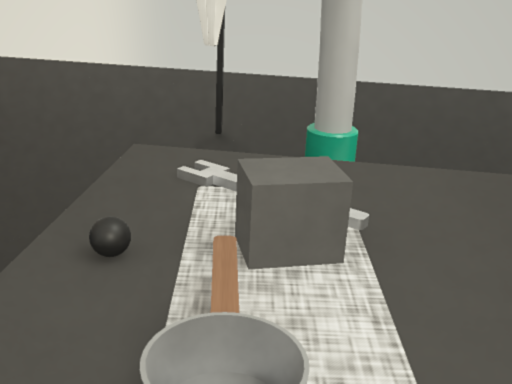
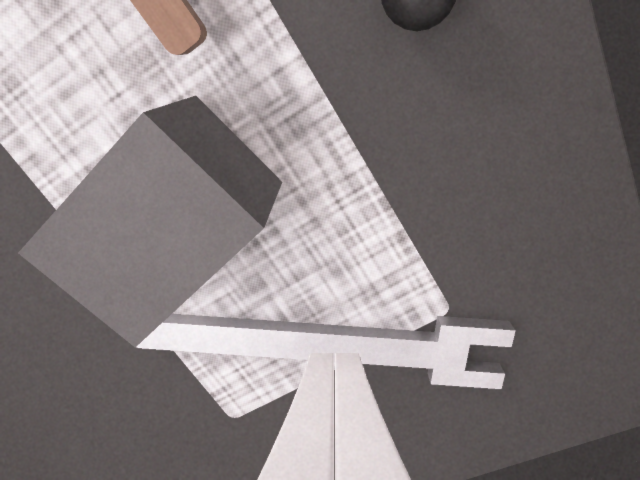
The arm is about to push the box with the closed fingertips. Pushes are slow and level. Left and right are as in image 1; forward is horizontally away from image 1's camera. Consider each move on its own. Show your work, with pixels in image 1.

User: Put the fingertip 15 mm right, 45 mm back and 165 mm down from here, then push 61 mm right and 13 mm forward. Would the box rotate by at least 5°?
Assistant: Center of mass: (290, 210)
Path: (218, 210) to (275, 207)
Looking along the push, its line passes 13 mm left of the center of mass.
Pushing on the left turns it clockwise.
Answer: Yes

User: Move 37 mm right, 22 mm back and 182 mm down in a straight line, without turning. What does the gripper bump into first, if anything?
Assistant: Path of the gripper's tip: (210, 45) to (239, 216)
Height above the table: 210 mm to 28 mm
After 127 mm, a finger hits the box at (237, 159).
Answer: The box

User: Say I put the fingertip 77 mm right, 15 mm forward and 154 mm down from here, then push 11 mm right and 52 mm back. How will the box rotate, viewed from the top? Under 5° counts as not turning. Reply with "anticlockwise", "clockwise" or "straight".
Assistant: Center of mass: (290, 210)
Path: (275, 182) to (287, 200)
Looking along the push, its line passes 2 mm right of the center of mass.
That leaves almost no lever to turn it.
Answer: straight
